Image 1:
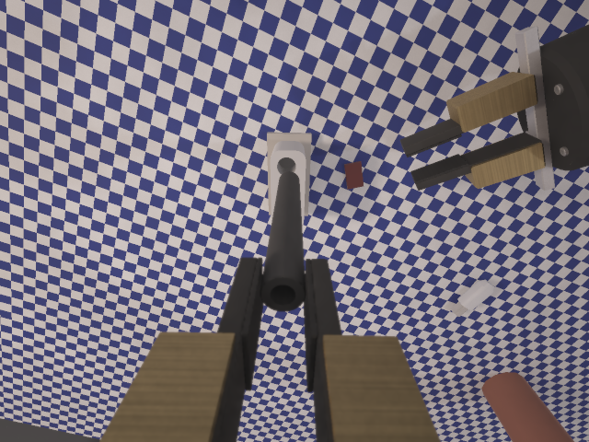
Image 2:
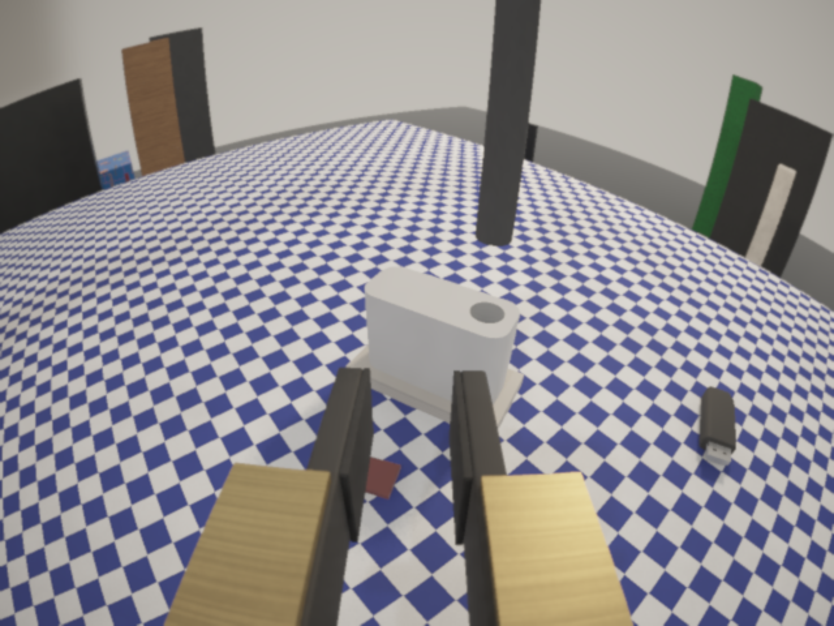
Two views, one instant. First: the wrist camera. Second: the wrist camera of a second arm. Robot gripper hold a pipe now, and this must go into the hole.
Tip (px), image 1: (289, 181)
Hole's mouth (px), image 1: (286, 166)
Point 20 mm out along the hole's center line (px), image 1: (285, 173)
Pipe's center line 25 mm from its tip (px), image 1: (288, 194)
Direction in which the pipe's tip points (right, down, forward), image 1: [0.00, -0.43, 0.90]
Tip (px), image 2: (493, 237)
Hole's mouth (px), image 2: (487, 312)
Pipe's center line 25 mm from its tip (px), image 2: (501, 173)
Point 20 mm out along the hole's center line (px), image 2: (493, 271)
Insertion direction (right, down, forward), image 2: [-0.04, 0.80, 0.60]
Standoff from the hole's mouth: 36.0 mm
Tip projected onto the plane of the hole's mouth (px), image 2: (482, 315)
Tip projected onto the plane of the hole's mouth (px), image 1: (290, 168)

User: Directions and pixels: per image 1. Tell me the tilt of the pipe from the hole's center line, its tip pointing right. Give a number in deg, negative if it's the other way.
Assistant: 0

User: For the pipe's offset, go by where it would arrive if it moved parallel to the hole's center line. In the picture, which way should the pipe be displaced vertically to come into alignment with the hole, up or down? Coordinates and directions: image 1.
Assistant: Up

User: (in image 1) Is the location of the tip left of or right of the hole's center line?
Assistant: Right
